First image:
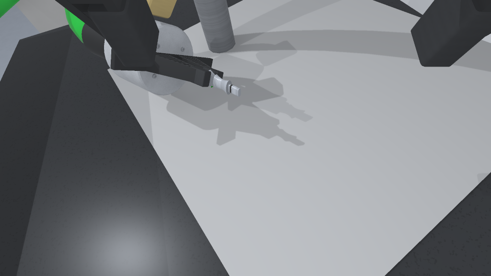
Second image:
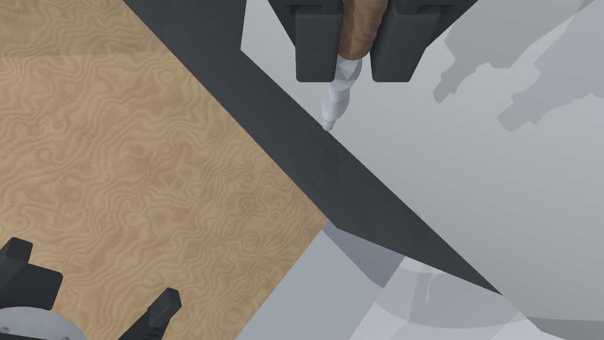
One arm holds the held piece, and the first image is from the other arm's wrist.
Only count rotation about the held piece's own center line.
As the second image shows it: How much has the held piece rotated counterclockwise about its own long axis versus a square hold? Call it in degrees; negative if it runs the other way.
-22
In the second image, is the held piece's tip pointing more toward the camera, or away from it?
Away
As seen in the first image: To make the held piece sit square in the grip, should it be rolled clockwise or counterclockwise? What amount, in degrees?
Clockwise, 22 degrees
